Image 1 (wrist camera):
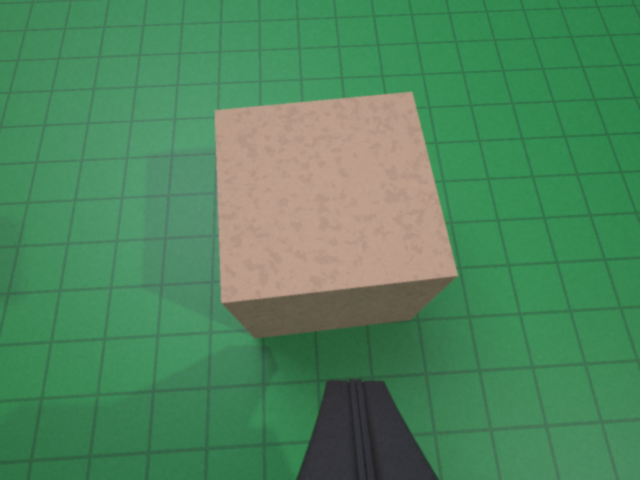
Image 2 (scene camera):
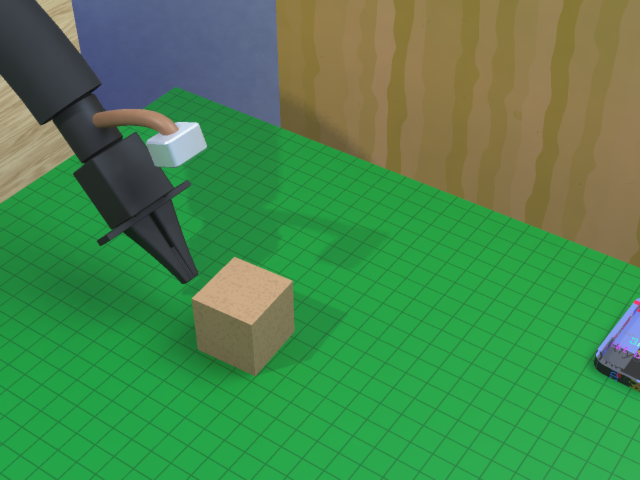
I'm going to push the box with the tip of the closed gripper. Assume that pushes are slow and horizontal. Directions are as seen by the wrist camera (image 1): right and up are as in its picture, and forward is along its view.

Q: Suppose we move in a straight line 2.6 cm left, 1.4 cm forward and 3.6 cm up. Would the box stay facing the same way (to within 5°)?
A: No.

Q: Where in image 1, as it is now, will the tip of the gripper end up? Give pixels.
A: (265, 256)

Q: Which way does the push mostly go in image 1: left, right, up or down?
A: up

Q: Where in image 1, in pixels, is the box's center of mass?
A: (325, 228)

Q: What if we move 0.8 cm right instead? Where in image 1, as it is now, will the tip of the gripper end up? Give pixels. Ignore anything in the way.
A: (385, 391)

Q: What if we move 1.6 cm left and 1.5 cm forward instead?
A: (297, 374)

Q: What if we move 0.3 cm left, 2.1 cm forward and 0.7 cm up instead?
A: (341, 347)

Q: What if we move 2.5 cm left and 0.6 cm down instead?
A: (262, 411)

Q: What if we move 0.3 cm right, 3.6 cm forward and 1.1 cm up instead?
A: (353, 324)

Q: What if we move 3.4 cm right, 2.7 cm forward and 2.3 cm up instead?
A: (449, 294)

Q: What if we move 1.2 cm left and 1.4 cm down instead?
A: (310, 441)
